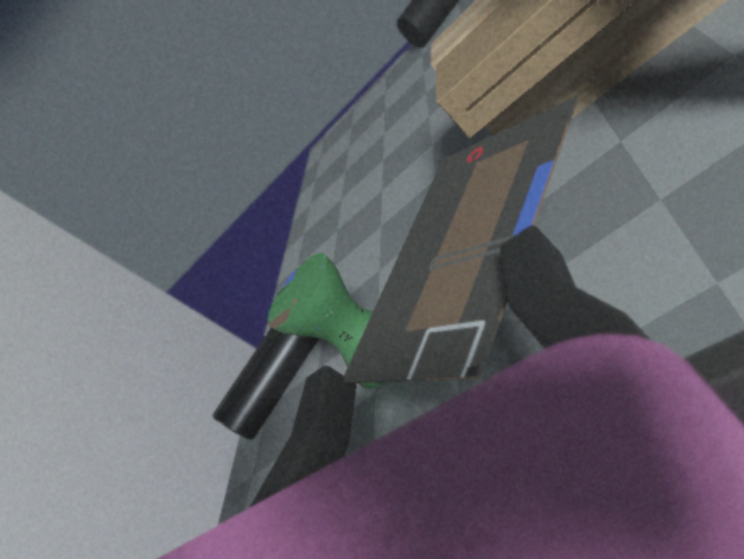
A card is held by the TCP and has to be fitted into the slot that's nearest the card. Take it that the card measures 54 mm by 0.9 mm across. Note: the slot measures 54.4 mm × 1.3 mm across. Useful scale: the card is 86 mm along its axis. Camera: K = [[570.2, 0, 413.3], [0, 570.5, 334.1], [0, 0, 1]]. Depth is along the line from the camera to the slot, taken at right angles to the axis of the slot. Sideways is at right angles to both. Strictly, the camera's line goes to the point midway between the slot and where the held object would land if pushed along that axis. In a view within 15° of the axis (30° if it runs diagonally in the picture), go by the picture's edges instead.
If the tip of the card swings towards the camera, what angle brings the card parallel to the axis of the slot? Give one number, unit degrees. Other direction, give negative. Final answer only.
-12
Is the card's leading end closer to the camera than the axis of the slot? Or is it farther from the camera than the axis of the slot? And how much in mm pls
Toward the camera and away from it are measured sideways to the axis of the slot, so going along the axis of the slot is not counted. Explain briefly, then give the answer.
Tip at x=502, y=131, slot at x=528, y=57
Gap along the axis ≈ 36.3 mm
Pushed straight in, it lands at x=493, y=84
Its miss has a component of 13.1 px farther from the camera
Scale that way ≈ 2.9 px/mm
Offset = 13.1 / 2.9 = 4.5 mm
Final answer: Farther, 4.5 mm
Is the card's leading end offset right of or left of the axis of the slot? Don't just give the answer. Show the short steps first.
Tip at x=502, y=131, slot at x=528, y=57
Gap along the axis ≈ 36.3 mm
Pushed straight in, it lands at x=493, y=84
Its miss has a component of 40.4 px left
Scale that way ≈ 3.03 px/mm
Offset = 40.4 / 3.03 = 13.3 mm
Final answer: Left
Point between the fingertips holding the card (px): x=419, y=324
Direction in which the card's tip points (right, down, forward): [0.35, -0.85, 0.38]
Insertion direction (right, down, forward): [0.03, -0.71, 0.70]
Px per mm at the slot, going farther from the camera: 3.0
